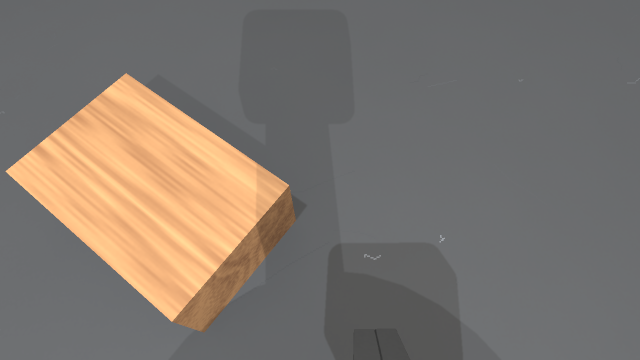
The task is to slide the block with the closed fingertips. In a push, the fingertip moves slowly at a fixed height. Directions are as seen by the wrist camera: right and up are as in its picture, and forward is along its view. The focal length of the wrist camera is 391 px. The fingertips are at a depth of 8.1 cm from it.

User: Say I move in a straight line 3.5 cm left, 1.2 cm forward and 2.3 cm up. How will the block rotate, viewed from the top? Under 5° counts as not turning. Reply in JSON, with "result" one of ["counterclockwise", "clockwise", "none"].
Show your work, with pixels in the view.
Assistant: The push goes from (372, 358) to (217, 239).
In the view, it goes mostly left.
The center of mass is at (163, 198).
The push's line passes through the center of mass.
Pushing left, through the center of mass, slides it with almost no turn.
Answer: {"result": "none"}
